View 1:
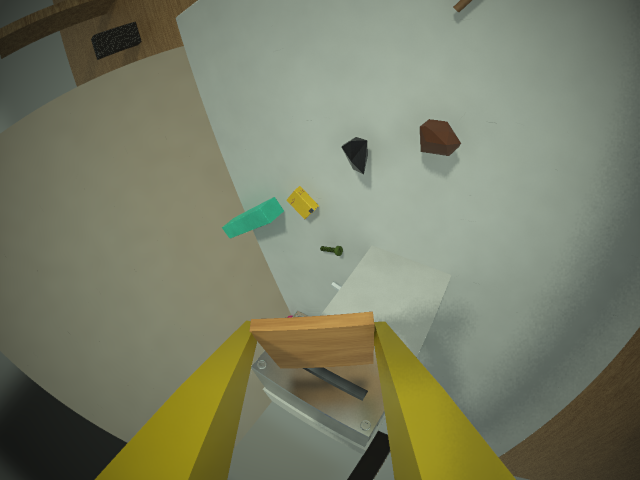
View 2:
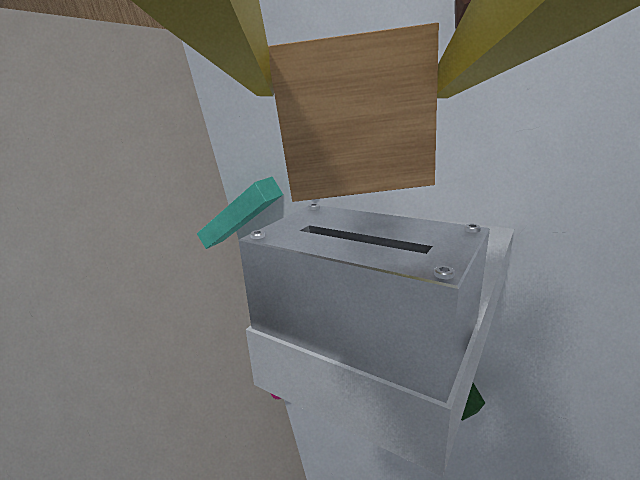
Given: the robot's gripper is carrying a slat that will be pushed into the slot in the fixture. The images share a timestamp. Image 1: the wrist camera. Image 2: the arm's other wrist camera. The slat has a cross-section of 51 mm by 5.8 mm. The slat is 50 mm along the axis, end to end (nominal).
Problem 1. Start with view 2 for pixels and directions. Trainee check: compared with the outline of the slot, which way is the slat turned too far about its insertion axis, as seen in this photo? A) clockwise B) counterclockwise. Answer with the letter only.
B
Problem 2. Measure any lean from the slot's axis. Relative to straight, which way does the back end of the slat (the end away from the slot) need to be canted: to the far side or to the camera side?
Far side
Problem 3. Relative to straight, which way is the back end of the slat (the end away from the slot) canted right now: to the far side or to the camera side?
Camera side
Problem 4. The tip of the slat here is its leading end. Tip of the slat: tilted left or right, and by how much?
Right by 3°
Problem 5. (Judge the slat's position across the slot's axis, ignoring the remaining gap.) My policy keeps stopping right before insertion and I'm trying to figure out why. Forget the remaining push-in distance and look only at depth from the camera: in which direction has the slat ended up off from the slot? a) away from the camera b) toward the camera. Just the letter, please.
a
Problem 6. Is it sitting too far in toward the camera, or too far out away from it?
Too far out away from it
